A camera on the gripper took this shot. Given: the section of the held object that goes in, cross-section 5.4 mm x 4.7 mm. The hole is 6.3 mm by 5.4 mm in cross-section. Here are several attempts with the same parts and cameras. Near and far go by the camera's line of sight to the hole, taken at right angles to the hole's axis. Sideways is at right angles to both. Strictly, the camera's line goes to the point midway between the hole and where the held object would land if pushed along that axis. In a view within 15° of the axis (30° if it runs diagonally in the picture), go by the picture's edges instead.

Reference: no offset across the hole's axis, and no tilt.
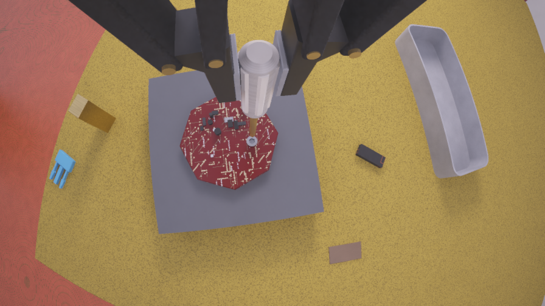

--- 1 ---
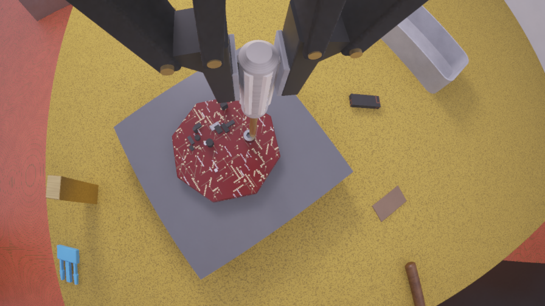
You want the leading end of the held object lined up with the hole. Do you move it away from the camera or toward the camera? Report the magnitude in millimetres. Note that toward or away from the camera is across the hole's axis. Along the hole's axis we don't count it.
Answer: 0 mm
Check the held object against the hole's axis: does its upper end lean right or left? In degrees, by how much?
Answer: right, 1 degree
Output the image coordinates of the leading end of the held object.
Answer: x=252, y=134
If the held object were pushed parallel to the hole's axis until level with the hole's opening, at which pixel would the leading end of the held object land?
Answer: x=252, y=134
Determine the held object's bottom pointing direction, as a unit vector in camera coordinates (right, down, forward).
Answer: [-0.09, 0.16, 0.98]

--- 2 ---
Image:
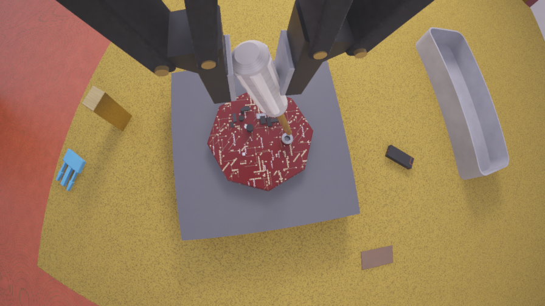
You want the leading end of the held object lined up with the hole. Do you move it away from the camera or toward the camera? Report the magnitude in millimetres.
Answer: toward, 1 mm
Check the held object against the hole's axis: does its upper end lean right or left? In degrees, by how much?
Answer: left, 12 degrees
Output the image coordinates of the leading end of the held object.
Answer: x=289, y=132
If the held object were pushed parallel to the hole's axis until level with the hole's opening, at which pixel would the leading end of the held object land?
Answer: x=287, y=136
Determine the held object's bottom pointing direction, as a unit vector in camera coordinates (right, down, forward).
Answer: [0.18, 0.15, 0.97]

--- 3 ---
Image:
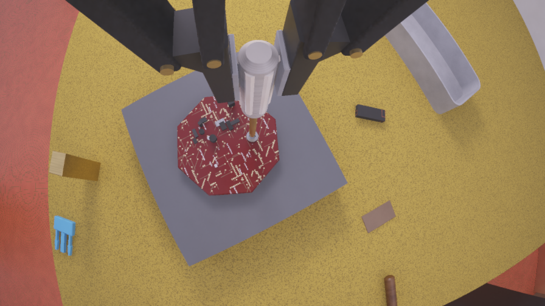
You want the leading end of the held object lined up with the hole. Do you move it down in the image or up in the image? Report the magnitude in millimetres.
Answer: 0 mm
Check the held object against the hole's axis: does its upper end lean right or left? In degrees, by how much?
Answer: 0 degrees
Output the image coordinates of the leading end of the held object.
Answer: x=252, y=134
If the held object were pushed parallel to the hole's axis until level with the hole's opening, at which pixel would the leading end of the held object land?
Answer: x=252, y=136
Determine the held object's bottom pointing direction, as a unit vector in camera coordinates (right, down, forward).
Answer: [-0.09, 0.16, 0.98]

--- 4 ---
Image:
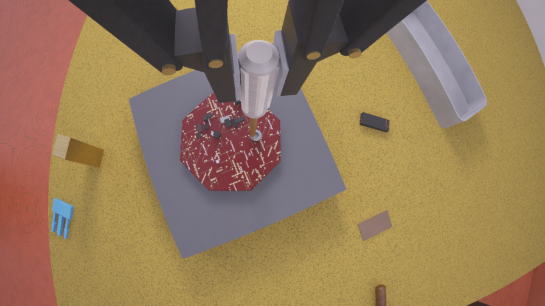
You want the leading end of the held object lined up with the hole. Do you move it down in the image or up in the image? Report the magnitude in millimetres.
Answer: up, 1 mm
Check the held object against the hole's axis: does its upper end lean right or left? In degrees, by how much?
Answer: 0 degrees
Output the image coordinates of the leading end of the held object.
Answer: x=252, y=134
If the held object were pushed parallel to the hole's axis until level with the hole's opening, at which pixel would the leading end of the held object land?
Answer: x=252, y=136
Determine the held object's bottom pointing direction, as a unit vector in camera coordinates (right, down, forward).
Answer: [-0.09, 0.16, 0.98]

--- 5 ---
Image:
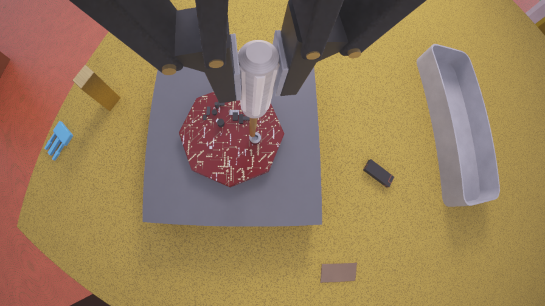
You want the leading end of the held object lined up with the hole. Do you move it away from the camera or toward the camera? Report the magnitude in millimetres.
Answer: 0 mm
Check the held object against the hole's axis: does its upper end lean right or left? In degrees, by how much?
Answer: 0 degrees
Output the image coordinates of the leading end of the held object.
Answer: x=252, y=134
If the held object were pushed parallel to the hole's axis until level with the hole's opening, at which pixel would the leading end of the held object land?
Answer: x=252, y=137
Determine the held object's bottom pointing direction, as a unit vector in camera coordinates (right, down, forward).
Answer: [-0.09, 0.16, 0.98]

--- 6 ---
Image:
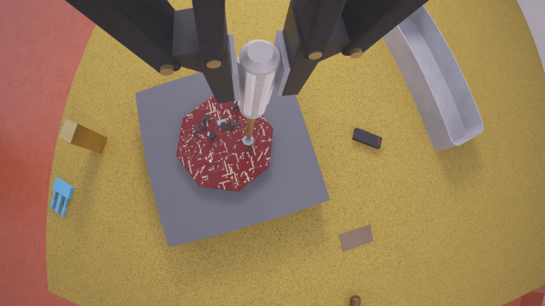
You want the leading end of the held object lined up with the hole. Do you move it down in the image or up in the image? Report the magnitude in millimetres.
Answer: up, 1 mm
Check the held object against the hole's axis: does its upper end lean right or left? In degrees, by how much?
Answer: right, 2 degrees
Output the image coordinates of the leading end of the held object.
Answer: x=248, y=135
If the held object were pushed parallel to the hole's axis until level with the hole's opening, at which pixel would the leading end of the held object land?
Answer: x=248, y=141
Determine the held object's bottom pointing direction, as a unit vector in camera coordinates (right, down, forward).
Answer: [-0.12, 0.17, 0.98]

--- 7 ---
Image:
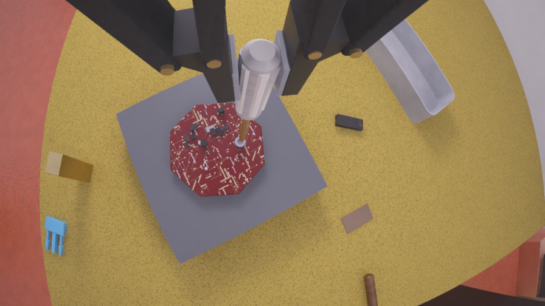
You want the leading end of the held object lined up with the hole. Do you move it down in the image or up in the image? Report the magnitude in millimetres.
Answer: up, 4 mm
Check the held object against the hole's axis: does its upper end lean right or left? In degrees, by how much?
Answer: 0 degrees
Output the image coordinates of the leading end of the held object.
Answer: x=241, y=138
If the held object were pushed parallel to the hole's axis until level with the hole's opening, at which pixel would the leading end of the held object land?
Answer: x=240, y=146
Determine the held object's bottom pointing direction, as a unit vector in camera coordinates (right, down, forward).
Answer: [-0.17, 0.20, 0.96]
